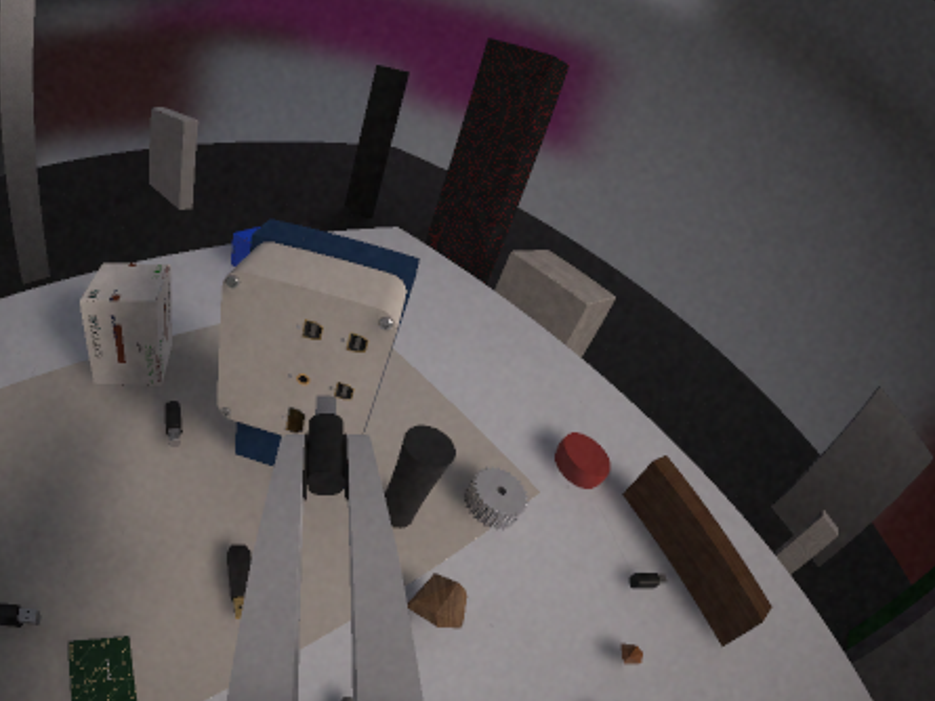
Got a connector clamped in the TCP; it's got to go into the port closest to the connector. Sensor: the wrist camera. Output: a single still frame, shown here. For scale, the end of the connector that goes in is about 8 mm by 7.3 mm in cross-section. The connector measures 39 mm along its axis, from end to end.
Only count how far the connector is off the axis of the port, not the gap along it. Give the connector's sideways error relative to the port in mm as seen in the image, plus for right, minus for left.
-3.2 mm
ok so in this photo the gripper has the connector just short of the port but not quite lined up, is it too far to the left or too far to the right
too far to the left
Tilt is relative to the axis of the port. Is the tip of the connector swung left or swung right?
It's swung left.
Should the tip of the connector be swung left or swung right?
It should be swung right.
